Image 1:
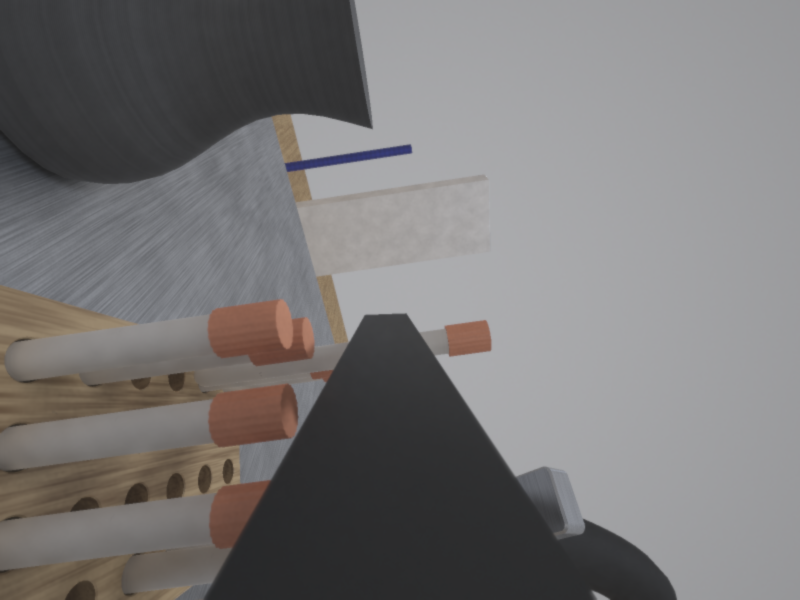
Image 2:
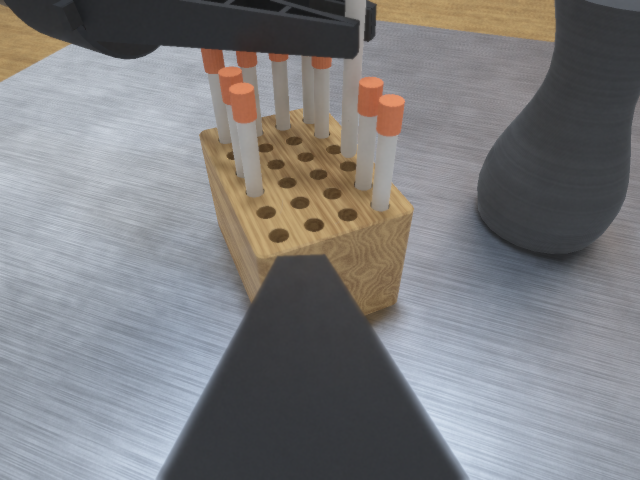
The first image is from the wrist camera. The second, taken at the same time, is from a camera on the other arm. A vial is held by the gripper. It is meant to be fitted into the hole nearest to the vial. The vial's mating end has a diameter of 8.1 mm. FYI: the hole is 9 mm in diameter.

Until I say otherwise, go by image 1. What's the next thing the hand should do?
It's lined up and straight, so guide it straight in.

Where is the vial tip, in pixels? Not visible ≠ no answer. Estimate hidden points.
(195, 375)

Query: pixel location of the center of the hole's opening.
(177, 377)

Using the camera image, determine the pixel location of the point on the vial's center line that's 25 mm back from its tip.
(271, 365)

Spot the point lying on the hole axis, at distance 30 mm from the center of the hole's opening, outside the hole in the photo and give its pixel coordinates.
(268, 364)

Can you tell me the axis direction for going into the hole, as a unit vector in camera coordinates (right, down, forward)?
[-0.99, 0.14, 0.02]

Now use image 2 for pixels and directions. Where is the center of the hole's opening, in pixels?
(348, 166)

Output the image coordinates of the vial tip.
(348, 156)

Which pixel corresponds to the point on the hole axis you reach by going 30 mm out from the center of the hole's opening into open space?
(350, 113)

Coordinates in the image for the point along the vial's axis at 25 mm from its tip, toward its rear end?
(350, 111)

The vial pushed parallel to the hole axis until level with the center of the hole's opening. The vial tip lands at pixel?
(347, 166)

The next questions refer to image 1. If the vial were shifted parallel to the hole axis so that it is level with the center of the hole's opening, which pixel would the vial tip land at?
(177, 378)
